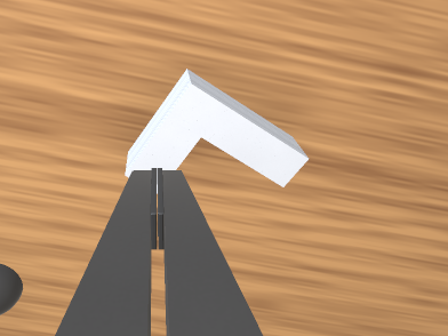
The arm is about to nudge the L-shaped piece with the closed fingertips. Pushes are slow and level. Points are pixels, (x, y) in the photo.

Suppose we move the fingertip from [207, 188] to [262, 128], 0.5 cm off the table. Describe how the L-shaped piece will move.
It slides, and turns counterclockwise by about 30° (seen from above).
